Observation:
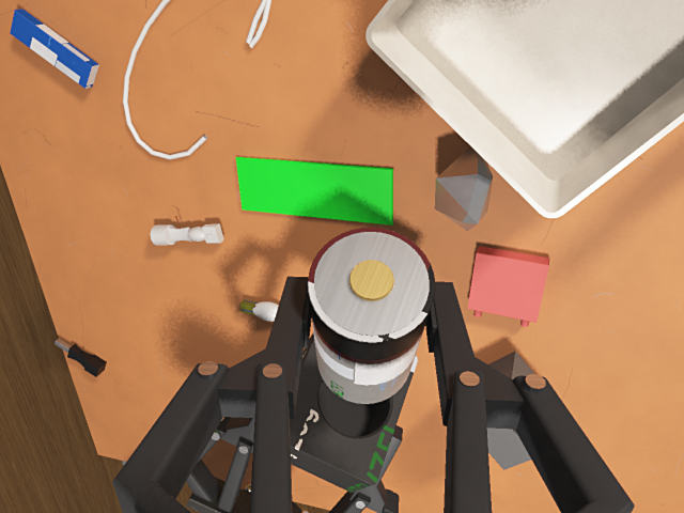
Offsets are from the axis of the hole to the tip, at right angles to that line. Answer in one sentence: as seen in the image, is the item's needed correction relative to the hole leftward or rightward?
Its needed correction is rightward.

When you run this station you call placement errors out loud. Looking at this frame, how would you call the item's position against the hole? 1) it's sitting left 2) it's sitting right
1

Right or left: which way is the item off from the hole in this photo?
It's off to the left.

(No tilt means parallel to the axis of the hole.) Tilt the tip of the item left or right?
Left

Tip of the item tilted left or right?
Right

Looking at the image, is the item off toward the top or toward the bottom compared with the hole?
It's off toward the bottom of the image.
